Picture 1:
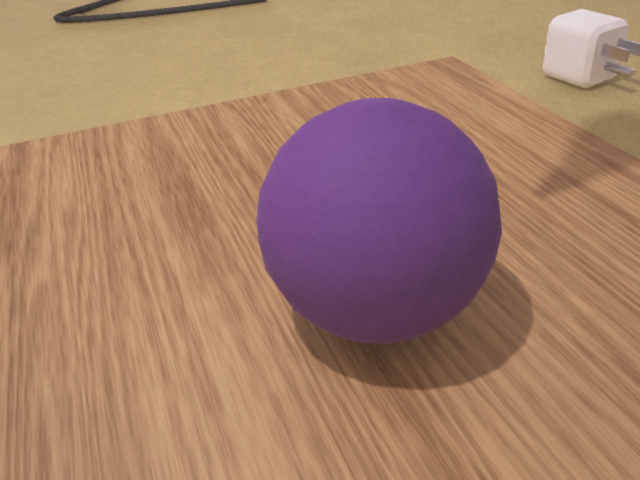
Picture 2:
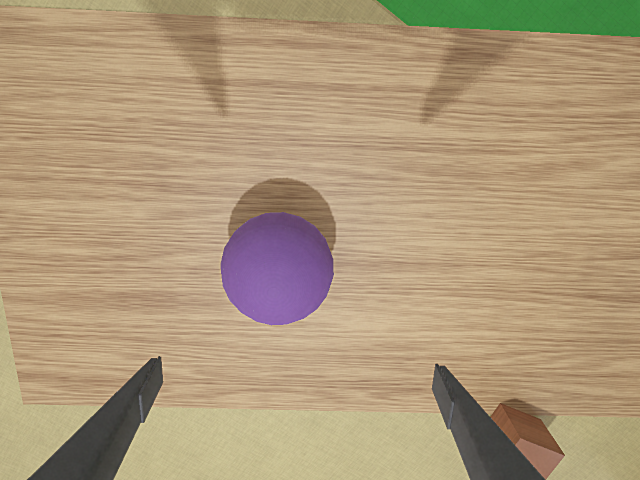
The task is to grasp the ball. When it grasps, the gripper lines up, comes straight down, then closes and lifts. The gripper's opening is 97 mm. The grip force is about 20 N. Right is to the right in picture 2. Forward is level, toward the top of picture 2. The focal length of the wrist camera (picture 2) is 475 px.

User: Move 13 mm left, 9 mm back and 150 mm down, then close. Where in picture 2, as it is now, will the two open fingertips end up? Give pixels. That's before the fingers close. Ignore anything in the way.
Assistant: (210, 247) and (357, 252)

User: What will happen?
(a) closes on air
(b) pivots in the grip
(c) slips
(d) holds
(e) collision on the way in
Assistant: d

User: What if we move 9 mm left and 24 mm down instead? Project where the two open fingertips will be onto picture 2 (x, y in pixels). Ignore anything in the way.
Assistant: (157, 333) and (396, 340)

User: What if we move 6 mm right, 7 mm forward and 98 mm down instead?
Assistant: (224, 251) and (400, 257)

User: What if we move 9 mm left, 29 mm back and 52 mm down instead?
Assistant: (181, 358) and (382, 363)

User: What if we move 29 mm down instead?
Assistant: (182, 328) and (416, 334)

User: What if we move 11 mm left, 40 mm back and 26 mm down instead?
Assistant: (165, 413) and (387, 418)

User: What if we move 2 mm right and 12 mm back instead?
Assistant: (170, 397) and (434, 403)

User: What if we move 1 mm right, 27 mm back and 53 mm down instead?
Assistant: (204, 351) and (405, 357)
